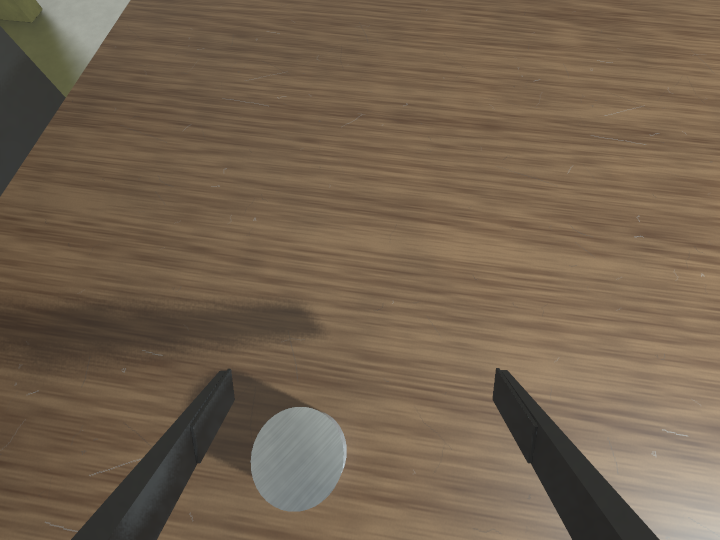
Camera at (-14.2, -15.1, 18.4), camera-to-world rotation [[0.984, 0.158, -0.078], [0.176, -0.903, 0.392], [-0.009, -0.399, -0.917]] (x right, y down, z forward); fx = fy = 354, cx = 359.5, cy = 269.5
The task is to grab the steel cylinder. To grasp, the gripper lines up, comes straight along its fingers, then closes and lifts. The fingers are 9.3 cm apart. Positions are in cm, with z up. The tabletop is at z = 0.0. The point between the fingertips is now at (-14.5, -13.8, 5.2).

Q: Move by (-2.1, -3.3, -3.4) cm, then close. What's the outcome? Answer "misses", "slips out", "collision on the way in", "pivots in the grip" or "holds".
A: holds

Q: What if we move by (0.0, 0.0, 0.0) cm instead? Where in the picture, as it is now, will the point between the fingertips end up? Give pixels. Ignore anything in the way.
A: (364, 384)

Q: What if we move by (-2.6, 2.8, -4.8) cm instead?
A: (323, 328)

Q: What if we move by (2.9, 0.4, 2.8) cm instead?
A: (466, 379)

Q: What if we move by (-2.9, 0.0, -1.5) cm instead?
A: (292, 374)
